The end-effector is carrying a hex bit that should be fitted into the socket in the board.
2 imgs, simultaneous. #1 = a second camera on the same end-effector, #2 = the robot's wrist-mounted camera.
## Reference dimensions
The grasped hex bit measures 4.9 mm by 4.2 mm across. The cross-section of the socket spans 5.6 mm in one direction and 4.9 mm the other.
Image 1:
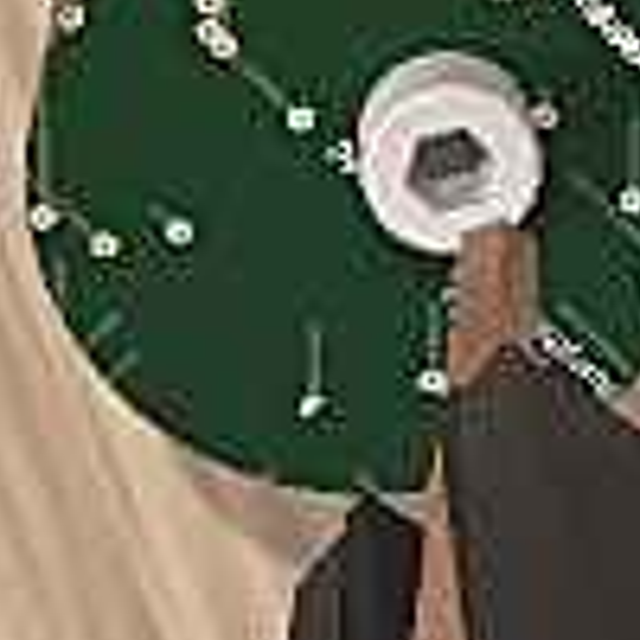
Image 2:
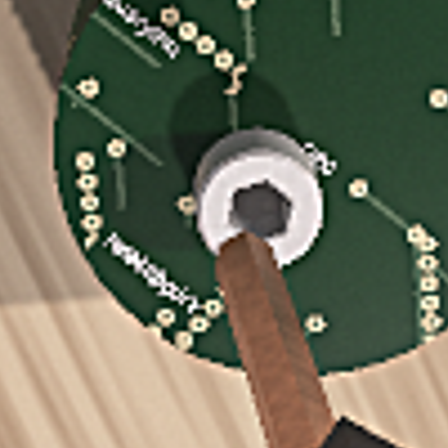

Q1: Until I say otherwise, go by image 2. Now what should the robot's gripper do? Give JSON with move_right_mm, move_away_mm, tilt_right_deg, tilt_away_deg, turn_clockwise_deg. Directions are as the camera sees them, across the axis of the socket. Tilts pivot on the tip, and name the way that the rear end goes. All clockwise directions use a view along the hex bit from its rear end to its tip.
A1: {"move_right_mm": 1.7, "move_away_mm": 0.5, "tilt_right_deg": -6, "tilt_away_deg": -6, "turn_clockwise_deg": 8}
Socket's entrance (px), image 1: (453, 173)
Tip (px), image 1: (497, 257)
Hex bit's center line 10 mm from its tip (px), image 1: (493, 310)
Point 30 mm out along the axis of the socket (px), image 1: (491, 385)
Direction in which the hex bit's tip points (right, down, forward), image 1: [0.10, -0.10, 0.99]
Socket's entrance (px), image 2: (259, 212)
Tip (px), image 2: (242, 257)
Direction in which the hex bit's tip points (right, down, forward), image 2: [-0.11, -0.30, 0.95]
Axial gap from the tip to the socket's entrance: 12 mm
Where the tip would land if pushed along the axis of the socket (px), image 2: (238, 208)
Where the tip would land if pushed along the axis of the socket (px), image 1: (481, 180)
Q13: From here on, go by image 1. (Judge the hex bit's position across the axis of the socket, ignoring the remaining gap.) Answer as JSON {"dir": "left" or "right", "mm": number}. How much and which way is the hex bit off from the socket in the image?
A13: {"dir": "right", "mm": 2}
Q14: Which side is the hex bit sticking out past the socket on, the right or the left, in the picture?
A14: right
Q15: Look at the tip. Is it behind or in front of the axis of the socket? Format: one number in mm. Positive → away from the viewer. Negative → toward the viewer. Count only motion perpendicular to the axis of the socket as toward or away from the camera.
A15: 1
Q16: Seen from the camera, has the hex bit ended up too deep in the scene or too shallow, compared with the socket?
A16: Too deep
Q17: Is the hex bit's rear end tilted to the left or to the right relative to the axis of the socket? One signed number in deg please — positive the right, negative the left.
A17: -4
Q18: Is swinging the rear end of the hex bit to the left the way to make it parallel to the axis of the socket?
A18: No
